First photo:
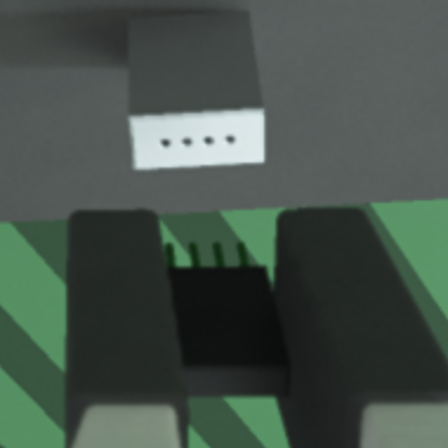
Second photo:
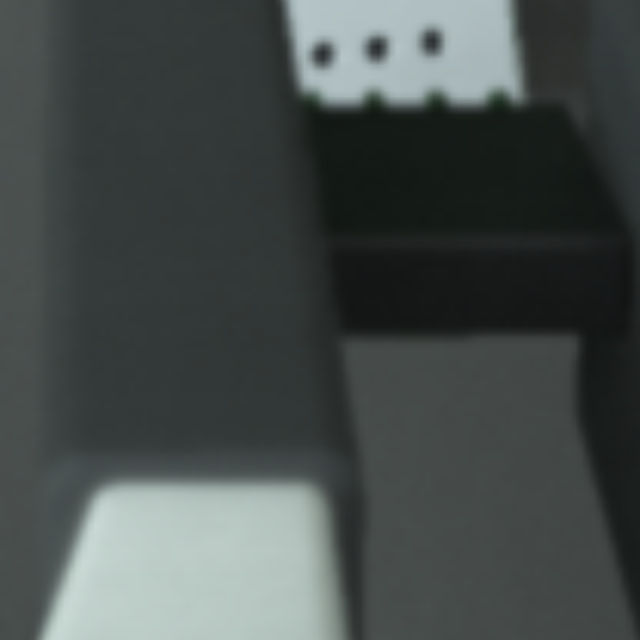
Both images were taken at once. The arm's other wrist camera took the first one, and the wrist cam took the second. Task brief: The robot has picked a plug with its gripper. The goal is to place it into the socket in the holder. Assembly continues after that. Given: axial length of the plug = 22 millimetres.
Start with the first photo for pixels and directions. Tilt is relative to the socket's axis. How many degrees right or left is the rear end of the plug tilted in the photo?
3° right.
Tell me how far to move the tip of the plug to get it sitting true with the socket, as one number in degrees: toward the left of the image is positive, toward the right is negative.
-3°
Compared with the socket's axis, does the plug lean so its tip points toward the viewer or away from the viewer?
away
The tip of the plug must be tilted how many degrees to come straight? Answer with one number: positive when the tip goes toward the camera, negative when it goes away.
+9°
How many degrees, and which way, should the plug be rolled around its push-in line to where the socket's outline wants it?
5° counterclockwise.
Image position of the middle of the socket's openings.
[197, 141]
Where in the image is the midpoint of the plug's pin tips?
[205, 245]
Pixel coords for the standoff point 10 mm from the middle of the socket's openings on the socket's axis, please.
[201, 198]
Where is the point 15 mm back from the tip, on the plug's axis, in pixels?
[220, 335]
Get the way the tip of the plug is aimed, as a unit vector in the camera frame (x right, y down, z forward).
[0.00, -0.42, 0.91]
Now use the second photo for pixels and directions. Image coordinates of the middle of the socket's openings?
[352, 52]
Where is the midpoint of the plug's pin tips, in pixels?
[405, 101]
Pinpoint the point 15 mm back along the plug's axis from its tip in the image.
[447, 222]
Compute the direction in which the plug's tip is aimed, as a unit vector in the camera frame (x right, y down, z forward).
[0.01, -0.12, 0.99]
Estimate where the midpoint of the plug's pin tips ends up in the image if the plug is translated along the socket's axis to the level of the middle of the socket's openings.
[351, 53]
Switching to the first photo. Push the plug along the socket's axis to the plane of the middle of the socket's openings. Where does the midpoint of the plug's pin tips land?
[197, 141]
